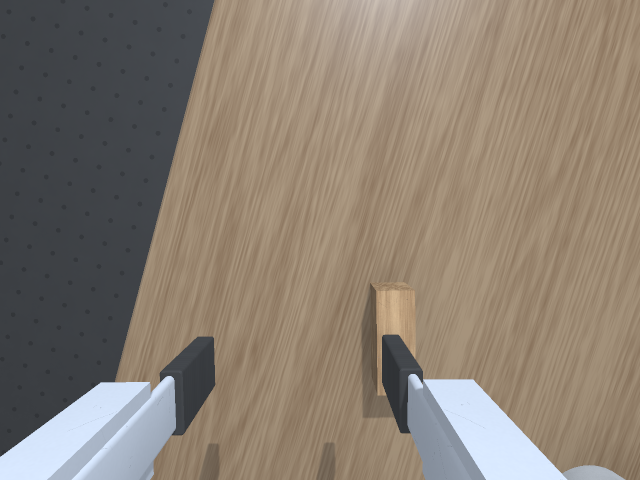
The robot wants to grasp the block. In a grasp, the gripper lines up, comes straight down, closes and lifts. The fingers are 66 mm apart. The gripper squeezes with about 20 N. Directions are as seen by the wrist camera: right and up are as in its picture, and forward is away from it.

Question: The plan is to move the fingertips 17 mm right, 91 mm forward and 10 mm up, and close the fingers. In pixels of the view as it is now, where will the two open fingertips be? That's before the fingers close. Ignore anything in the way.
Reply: (282, 298) and (384, 297)

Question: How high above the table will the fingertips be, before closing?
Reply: 7 mm

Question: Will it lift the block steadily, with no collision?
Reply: No.
